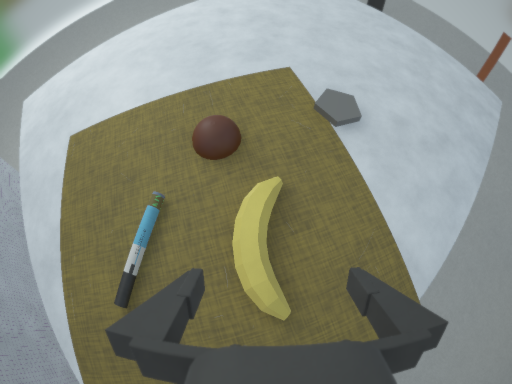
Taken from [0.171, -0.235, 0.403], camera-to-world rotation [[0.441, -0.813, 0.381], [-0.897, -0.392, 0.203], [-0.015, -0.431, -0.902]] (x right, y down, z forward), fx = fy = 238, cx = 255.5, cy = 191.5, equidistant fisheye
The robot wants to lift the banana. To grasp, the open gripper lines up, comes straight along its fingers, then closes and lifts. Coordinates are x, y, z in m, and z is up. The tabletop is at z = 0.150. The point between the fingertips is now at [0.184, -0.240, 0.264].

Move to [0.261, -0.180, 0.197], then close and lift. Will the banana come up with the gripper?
No

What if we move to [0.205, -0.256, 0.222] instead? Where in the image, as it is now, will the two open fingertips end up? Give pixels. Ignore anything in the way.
[248, 269] and [355, 265]

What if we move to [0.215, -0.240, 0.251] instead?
[231, 239] and [355, 237]

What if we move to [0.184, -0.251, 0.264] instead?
[221, 288] and [363, 285]

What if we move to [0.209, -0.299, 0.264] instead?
[314, 284] and [429, 271]
